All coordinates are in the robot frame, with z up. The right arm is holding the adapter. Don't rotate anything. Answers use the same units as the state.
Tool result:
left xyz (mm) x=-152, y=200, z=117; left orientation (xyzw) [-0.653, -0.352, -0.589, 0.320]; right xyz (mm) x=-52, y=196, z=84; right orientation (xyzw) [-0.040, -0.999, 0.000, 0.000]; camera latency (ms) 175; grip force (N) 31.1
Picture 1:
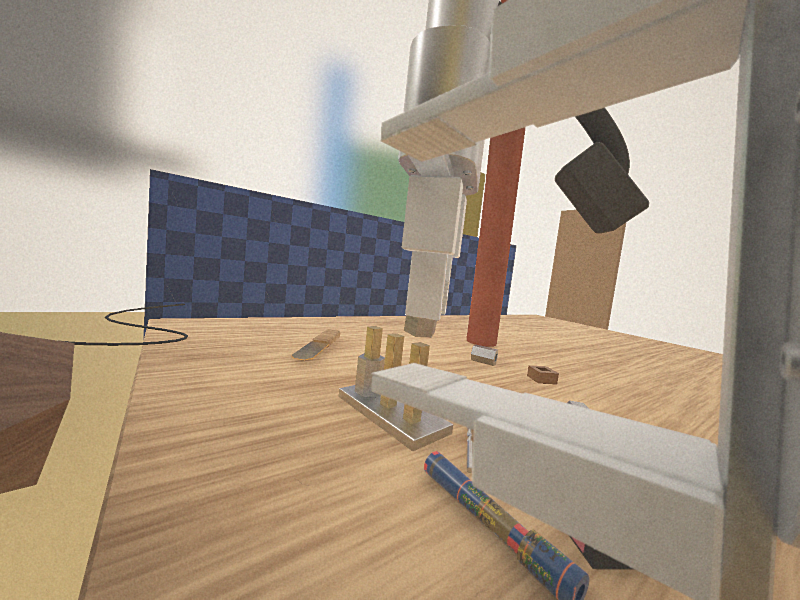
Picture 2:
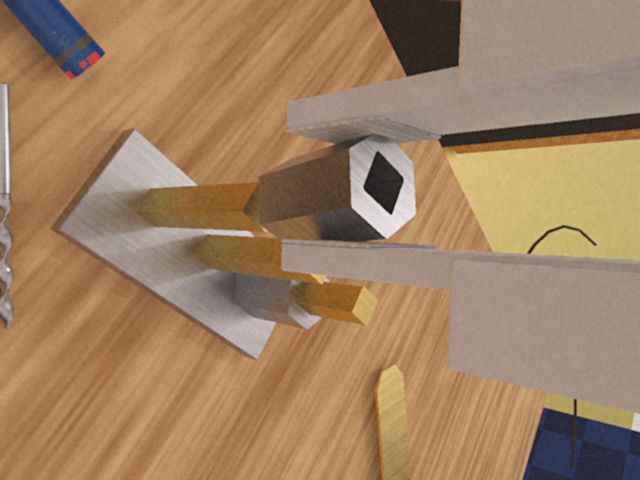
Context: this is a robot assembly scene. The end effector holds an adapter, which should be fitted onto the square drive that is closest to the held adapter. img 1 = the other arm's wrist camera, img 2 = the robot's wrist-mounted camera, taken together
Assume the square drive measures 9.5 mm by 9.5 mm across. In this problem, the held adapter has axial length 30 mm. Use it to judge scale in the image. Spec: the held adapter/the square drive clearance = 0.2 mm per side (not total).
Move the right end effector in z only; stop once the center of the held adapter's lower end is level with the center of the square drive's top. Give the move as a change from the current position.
x=0, y=0, z=-9
